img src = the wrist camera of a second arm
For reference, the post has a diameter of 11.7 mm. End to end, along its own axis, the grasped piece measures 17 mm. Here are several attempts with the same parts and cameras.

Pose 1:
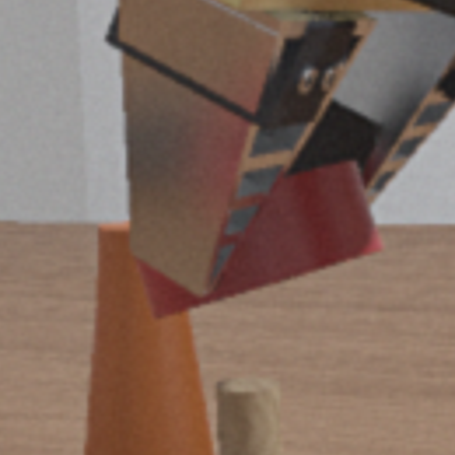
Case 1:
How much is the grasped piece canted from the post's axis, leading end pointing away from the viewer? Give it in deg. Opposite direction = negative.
-9

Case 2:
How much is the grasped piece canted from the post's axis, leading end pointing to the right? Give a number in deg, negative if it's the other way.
15

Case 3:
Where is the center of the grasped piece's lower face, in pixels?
(267, 285)

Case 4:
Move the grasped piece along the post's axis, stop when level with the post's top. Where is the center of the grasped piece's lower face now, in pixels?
(271, 382)

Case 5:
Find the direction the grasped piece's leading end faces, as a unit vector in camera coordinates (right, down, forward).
[0.29, 0.95, -0.08]

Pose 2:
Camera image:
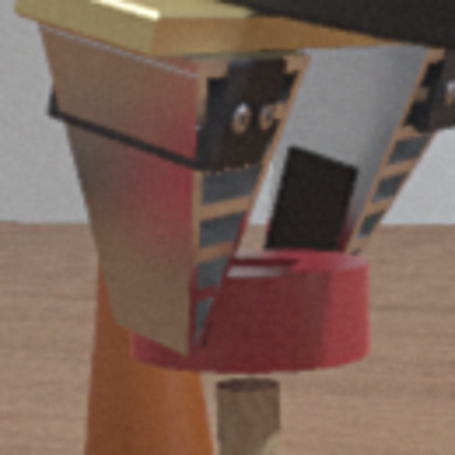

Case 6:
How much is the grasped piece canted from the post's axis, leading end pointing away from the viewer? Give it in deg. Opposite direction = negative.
-2

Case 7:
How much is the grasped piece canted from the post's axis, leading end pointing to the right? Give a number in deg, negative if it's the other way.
-1

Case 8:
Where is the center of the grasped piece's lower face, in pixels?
(249, 351)

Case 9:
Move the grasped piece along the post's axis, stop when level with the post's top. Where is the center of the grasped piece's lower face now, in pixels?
(250, 383)

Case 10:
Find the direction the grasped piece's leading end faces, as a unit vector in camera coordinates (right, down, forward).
[0.03, 1.00, 0.07]

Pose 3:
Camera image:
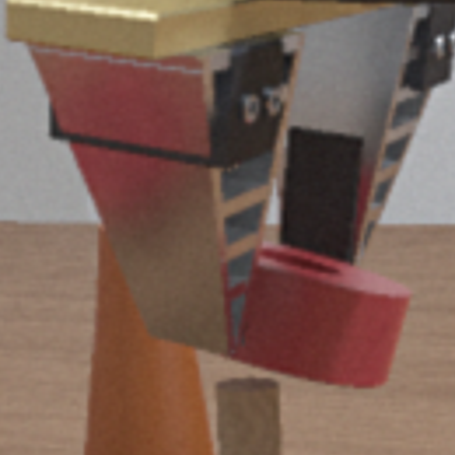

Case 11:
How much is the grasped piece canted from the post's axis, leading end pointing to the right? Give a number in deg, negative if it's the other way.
-17

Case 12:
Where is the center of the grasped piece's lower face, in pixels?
(267, 348)

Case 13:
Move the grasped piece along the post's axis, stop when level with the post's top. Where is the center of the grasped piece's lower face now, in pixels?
(268, 388)

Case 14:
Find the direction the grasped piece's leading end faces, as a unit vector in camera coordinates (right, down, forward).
[-0.24, 0.96, 0.10]

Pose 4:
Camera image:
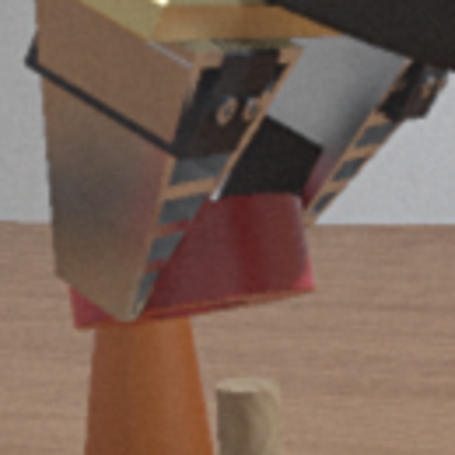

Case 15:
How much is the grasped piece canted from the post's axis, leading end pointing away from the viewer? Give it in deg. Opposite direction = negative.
-13

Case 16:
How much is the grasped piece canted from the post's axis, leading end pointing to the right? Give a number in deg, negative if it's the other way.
7

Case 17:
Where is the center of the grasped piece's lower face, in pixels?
(194, 310)

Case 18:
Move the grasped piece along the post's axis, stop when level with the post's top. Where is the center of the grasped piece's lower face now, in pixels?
(198, 392)

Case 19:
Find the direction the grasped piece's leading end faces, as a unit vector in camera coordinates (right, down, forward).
[0.16, 0.98, -0.14]

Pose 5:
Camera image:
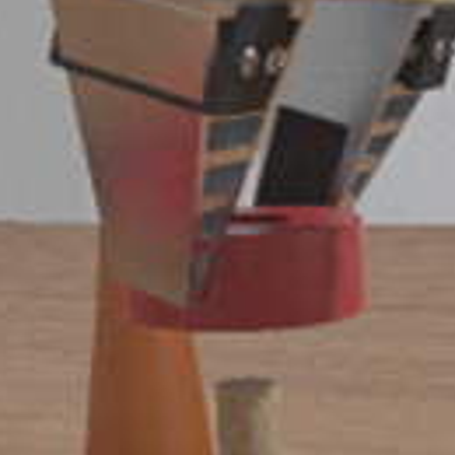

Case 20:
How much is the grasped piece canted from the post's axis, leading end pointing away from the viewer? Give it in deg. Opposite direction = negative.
0

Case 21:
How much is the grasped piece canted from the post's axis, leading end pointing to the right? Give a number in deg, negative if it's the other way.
0

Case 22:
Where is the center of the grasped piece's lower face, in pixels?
(244, 309)

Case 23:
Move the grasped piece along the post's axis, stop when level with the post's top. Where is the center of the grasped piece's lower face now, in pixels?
(247, 384)

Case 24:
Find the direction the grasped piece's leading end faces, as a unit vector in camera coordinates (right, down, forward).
[0.05, 0.99, 0.10]

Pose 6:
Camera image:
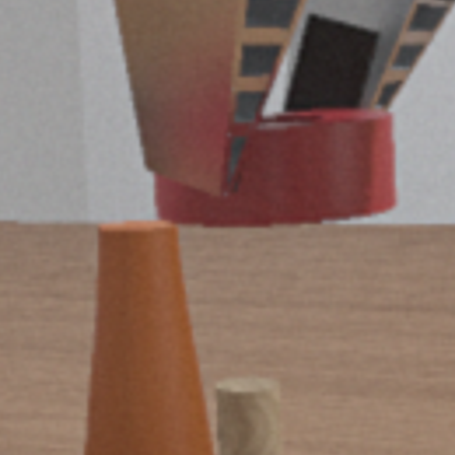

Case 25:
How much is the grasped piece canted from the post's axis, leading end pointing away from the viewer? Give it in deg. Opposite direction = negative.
1

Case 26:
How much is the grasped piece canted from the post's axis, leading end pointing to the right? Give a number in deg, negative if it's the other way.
1

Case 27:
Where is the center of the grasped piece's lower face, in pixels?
(274, 210)

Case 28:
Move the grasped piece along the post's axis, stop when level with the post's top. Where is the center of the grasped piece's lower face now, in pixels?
(281, 380)

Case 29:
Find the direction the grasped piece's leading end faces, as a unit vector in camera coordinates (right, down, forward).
[0.06, 0.99, 0.11]

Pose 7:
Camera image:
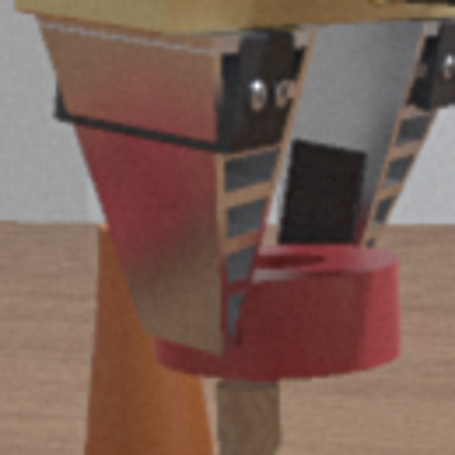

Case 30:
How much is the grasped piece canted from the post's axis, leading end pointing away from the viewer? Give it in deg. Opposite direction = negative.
0

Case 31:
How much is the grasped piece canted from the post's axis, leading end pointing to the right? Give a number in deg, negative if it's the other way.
0

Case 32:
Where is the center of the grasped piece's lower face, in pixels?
(275, 353)

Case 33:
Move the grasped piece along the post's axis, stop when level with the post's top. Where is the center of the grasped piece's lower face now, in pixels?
(277, 391)

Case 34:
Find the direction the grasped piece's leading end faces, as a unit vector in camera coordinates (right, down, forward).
[0.05, 0.99, 0.10]
